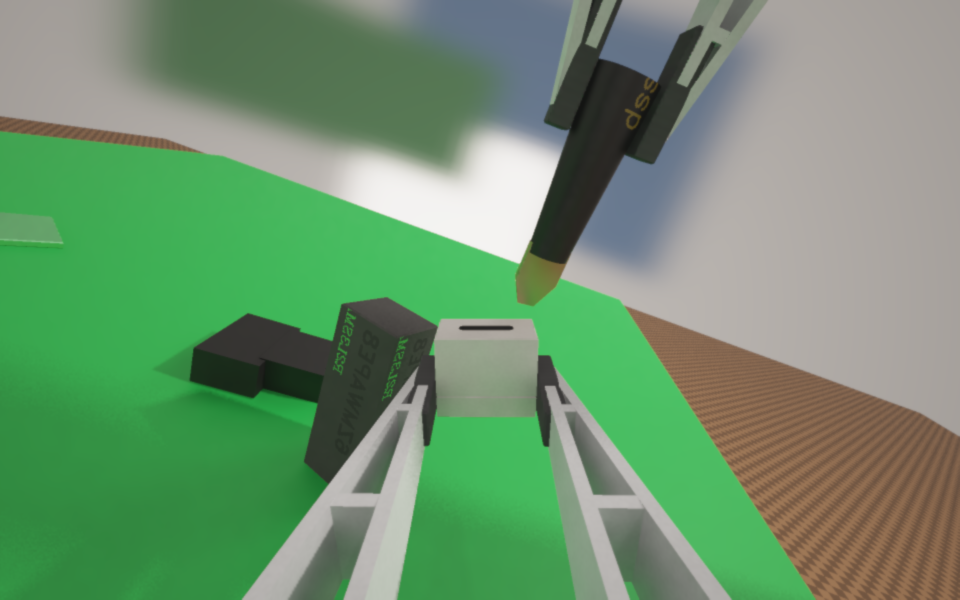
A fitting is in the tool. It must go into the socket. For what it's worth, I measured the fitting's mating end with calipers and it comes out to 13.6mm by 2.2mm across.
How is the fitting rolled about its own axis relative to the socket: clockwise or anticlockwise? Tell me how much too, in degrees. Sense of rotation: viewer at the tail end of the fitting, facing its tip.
anticlockwise, 14°
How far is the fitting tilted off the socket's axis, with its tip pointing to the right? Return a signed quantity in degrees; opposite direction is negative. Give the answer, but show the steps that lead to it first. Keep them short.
Tip at x=525, y=304
50 mm back along its center line: x=599, y=137
If it were straight, that would be at x=530, y=125
The difference has a component of 67.6 px to the right
At about 3.86 px/mm, that's 67.6 / 3.86 = 17.5 mm
Its tail end leans asin(17.5 / 50) = 20° that way, so its tip points to the left
Final answer: -20
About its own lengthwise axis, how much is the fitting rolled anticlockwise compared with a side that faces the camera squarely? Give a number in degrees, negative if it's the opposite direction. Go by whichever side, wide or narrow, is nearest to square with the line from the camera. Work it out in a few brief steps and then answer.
Across its tip, its midline runs from x=517, y=302 to x=533, y=306
Square to the camera, that would run from x=516, y=300 to x=533, y=307
So it's rolled about 27° anticlockwise
Final answer: 27
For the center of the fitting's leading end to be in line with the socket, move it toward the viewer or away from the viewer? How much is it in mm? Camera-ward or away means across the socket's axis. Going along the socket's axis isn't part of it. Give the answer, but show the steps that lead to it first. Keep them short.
Tip at x=525, y=304, socket at x=486, y=327
Gap along the axis ≈ 3.7 mm
Pushed straight in, it lands at x=525, y=315
Its miss has a component of 12.8 px away from the viewer
Scale that way ≈ 1.14 px/mm
Offset = 12.8 / 1.14 = 11.2 mm
Final answer: toward, 11.2 mm
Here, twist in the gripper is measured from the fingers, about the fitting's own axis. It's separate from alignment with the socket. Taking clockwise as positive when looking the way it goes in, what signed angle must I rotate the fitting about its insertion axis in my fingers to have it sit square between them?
14°
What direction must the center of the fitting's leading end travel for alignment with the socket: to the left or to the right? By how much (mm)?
left, 11.3 mm
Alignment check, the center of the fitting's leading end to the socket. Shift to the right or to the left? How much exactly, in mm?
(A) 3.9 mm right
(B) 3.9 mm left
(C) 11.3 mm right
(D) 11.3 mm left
D
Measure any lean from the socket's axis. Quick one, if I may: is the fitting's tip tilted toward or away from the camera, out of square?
Away
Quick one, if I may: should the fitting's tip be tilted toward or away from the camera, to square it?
Toward
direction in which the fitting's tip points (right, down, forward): [-0.34, 0.85, 0.39]
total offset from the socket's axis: 15.9 mm
